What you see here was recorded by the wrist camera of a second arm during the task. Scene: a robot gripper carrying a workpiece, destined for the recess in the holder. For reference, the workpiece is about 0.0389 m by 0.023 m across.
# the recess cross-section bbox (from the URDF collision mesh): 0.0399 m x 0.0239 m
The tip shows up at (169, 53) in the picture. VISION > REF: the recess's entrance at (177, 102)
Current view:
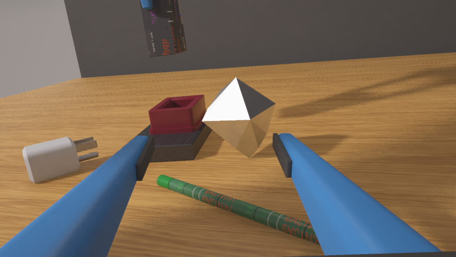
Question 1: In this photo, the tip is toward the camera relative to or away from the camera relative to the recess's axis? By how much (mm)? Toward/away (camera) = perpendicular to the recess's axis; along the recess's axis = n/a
Unclear from this view: somewhere between 14.0 mm toward and 6.0 mm away. A closer look or another angle would help.
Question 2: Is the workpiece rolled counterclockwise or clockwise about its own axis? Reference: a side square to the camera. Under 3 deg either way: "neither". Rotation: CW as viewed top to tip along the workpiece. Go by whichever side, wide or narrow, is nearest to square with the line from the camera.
Clockwise
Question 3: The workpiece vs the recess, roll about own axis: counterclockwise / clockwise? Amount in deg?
0 deg
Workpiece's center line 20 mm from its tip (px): (165, 30)
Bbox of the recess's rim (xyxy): [158, 96, 195, 108]
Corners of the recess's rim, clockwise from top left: (158, 108), (171, 98), (195, 96), (184, 106)
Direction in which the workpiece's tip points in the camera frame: [0.12, 0.96, 0.26]
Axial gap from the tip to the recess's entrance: 45.0 mm
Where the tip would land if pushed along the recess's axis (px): (176, 102)
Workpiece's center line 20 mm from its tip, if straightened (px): (165, 30)
